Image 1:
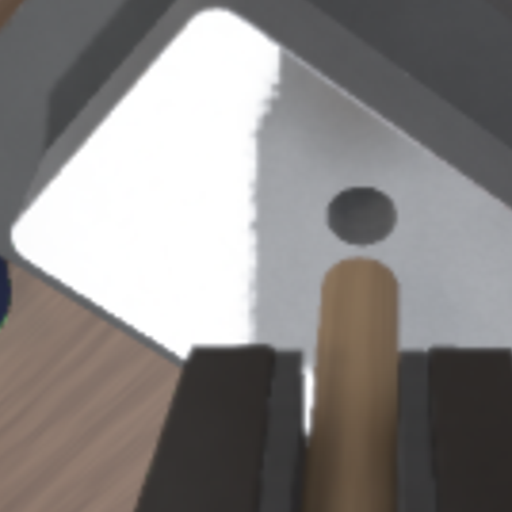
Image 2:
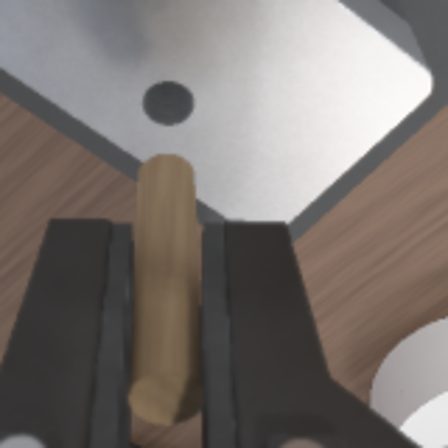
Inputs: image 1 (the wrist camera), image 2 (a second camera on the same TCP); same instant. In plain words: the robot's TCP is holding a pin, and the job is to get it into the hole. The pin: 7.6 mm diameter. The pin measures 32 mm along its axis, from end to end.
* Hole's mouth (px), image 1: [361, 216]
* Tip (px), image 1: [360, 289]
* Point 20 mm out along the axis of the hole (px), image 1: [359, 349]
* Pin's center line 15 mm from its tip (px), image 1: [354, 404]
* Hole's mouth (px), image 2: [168, 103]
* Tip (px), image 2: [166, 176]
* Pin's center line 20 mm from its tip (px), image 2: [166, 299]
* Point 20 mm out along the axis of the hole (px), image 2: [165, 199]
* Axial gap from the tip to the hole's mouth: 13.7 mm
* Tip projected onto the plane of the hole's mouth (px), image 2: [168, 113]
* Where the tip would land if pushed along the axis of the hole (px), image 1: [361, 203]
